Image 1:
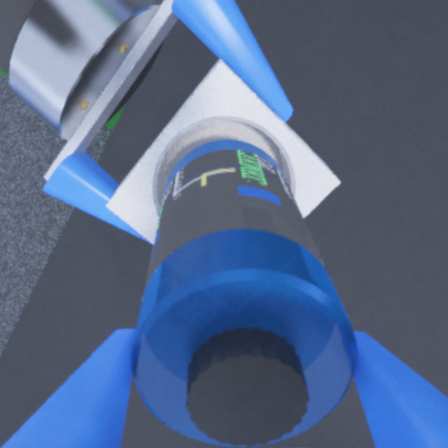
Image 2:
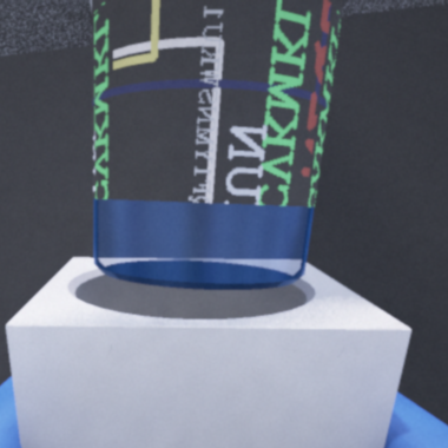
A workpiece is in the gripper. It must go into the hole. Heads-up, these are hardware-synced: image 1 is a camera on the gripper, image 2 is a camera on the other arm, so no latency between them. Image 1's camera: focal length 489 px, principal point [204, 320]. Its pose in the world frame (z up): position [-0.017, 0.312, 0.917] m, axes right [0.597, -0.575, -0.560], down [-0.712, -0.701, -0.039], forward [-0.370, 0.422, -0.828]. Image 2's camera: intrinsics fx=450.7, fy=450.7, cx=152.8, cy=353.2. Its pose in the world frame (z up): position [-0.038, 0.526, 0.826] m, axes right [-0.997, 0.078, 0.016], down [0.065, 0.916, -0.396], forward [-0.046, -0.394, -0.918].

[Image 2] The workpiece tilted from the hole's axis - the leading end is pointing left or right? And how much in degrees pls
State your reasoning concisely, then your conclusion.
Leading end at [197, 272]
50 mm back along its center line: [209, 85]
If it were straight, that would be at [205, 82]
The difference has a component of 4.4 px right
At about 3.78 px/mm, that's 4.4 / 3.78 = 1.2 mm
Its tail end leans asin(1.2 / 50) = 1° that way, so its leading end points left
Final answer: Left, 1°

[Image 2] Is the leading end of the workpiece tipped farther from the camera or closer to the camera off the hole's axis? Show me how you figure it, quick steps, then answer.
Leading end at [197, 272]
50 mm back along its center line: [209, 85]
If it were straight, that would be at [205, 82]
The difference has a component of 2.1 px farther from the camera
At about 0.66 px/mm, that's 2.1 / 0.66 = 3.2 mm
Its tail end leans asin(3.2 / 50) = 4° that way, so its leading end points closer to the camera
Final answer: Closer

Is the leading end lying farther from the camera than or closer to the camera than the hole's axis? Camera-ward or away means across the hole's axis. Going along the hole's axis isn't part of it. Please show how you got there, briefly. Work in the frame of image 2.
Image 2: leading end at [197, 272], hole at [189, 282]
Image 1: leading end at [226, 202], hole at [223, 192]
Let g be the gap along the axis, d the offset away from image 2's camera, and s the offset to the right in image 2
s ≈ 2.2 mm
In image 2 it looks 3.3 mm out along the axis: 0.97 g + 0.23 d = 3.3
In image 1 it looks 1.1 mm across the axis (right is positive): 0.67 d - 0.75 s = 1.1
Solving: g = 2.4 mm, d = 4.1 mm
Final answer: Farther

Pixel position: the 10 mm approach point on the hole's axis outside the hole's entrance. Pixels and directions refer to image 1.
[223, 198]

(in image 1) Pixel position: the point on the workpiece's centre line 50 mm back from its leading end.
[230, 244]

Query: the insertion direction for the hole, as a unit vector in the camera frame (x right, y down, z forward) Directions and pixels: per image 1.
[0.03, -0.50, 0.87]

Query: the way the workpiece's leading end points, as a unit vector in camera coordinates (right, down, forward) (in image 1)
[0.00, -0.55, 0.84]

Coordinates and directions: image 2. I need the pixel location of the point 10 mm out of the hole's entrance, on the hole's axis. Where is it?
[190, 248]

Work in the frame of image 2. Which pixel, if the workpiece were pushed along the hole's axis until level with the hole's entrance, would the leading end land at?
[196, 279]

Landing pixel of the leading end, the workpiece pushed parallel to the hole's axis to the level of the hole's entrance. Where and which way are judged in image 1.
[226, 201]
